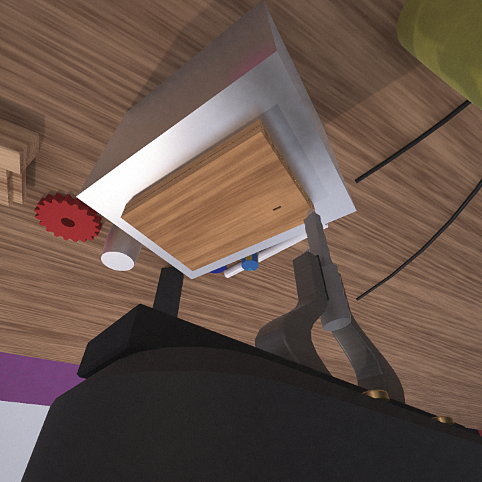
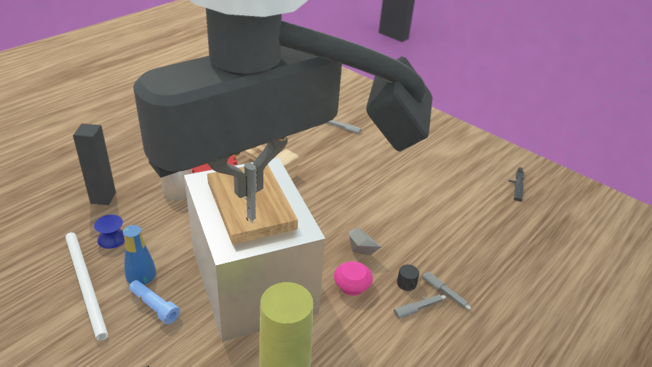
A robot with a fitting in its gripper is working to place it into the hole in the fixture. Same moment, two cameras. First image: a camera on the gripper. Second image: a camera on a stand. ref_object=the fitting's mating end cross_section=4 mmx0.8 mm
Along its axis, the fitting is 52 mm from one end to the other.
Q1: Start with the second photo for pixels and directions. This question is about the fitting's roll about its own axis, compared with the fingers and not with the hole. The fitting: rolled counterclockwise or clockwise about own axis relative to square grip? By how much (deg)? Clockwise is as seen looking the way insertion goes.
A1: Unclear from this view: probably between 17 degrees clockwise and 20 degrees counterclockwise. A closer look or another angle would help.
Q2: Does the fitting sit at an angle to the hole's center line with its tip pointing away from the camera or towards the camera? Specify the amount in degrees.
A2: 0 degrees
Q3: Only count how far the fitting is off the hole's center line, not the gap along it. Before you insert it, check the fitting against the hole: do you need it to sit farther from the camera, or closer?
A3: Farther
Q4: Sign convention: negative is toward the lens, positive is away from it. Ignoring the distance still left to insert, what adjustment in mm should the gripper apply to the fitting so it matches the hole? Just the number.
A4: 14.2
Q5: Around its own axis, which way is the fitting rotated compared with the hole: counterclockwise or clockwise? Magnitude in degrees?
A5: Hard to tell from this view: probably between 16 degrees counterclockwise and 53 degrees counterclockwise. A closer look or another angle would help.
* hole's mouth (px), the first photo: (277, 208)
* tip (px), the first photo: (309, 209)
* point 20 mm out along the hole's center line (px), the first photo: (281, 240)
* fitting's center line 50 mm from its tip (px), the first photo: (335, 317)
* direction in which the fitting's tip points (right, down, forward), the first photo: [0.00, -0.74, 0.67]
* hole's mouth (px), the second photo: (247, 219)
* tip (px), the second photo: (251, 222)
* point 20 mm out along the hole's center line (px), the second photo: (246, 199)
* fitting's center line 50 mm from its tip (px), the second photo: (250, 169)
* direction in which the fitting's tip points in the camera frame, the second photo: [-0.06, 0.78, 0.62]
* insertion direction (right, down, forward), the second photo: [-0.06, 0.78, 0.62]
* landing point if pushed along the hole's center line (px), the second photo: (251, 231)
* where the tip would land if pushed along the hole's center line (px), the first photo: (306, 196)
